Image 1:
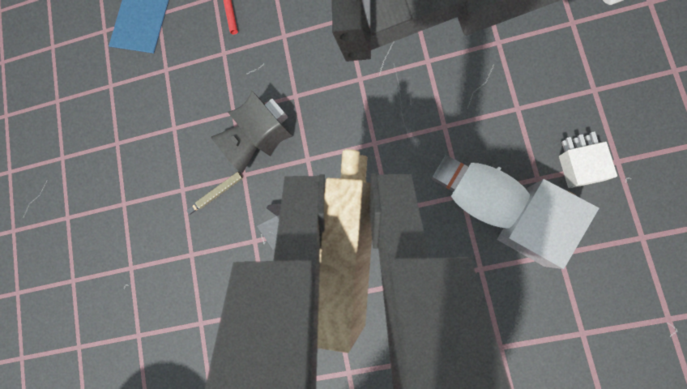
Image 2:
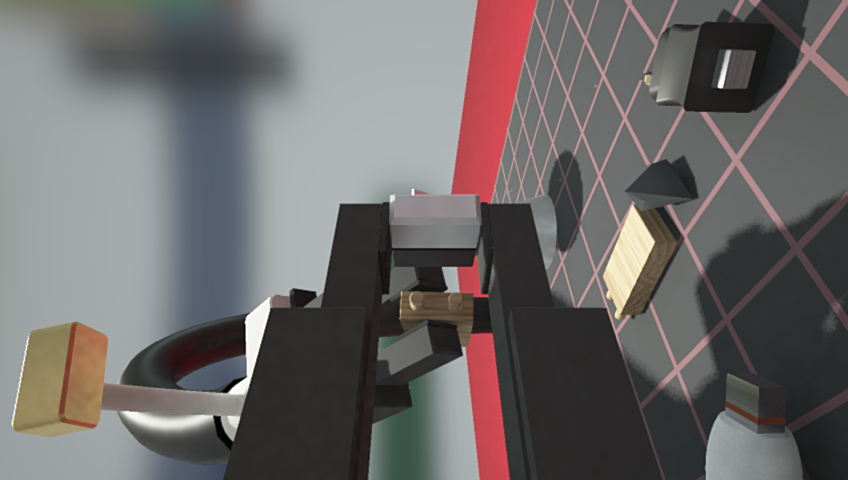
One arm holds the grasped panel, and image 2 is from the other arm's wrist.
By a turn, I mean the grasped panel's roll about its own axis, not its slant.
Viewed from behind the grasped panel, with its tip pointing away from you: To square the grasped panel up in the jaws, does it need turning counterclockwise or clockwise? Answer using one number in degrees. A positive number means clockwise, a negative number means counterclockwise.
+14
